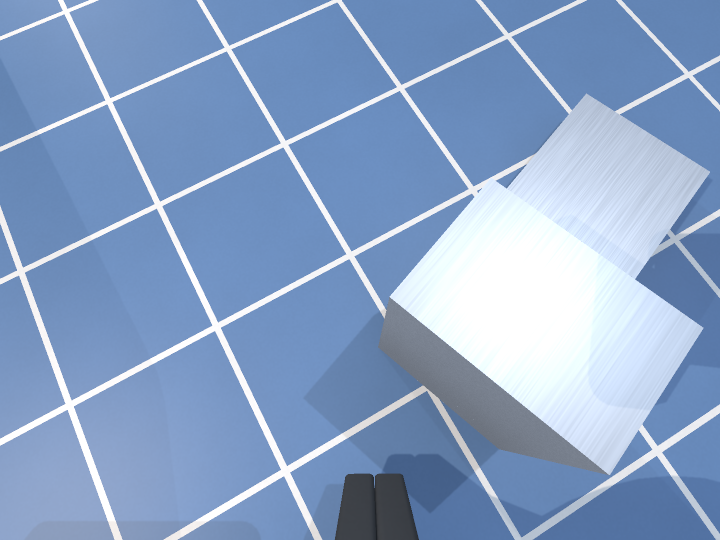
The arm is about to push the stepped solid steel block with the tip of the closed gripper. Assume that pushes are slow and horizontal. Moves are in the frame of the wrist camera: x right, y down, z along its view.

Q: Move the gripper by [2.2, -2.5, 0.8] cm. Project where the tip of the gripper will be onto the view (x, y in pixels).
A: [463, 373]

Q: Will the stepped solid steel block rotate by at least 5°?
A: No.
